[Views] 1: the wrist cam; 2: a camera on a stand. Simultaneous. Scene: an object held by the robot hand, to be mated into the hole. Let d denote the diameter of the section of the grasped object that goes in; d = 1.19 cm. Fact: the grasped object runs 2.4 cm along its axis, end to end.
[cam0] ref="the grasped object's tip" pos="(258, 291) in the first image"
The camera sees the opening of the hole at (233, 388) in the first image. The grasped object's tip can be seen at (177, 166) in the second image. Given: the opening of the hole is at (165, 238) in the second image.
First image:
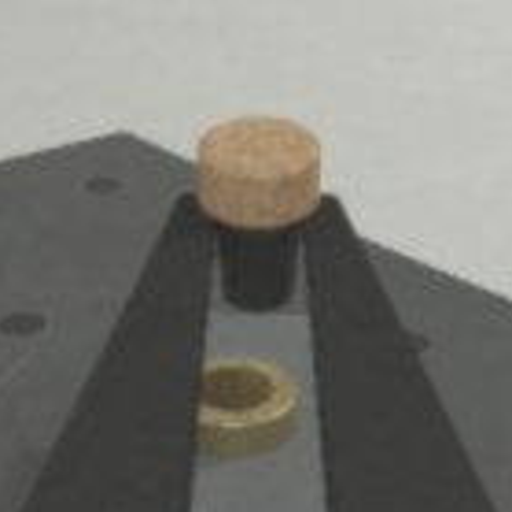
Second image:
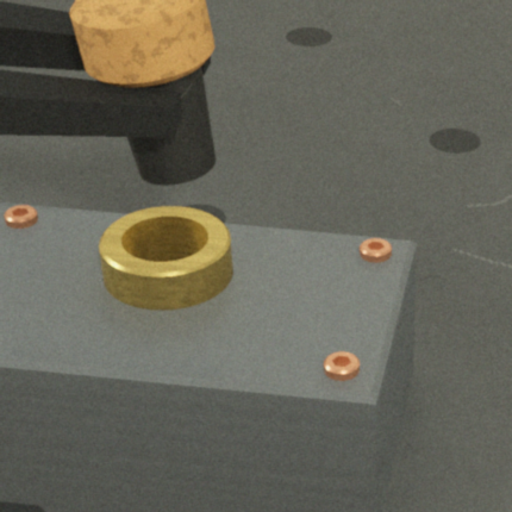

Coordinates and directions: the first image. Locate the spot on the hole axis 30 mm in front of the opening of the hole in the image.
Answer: (231, 199)
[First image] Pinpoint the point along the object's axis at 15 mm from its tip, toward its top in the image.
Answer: (258, 201)
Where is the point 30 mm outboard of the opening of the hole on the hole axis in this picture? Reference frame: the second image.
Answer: (145, 42)
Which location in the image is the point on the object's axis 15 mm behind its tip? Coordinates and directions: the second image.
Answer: (152, 63)
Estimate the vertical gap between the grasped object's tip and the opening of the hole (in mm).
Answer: 14.1
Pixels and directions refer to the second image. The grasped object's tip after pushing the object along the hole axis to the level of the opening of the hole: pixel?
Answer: (186, 254)
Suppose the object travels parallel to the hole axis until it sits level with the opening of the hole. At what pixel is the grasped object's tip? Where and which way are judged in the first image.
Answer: (258, 374)
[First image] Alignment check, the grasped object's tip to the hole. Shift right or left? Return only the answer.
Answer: Left
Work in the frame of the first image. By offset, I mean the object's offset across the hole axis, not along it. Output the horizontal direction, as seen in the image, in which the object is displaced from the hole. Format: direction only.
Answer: right
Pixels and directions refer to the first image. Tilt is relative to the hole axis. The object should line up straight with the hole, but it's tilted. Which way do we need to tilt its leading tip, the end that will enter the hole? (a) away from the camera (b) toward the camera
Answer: b
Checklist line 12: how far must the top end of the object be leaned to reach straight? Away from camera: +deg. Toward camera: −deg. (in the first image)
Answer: 8°
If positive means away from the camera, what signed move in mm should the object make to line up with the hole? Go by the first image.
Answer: -3.8 mm
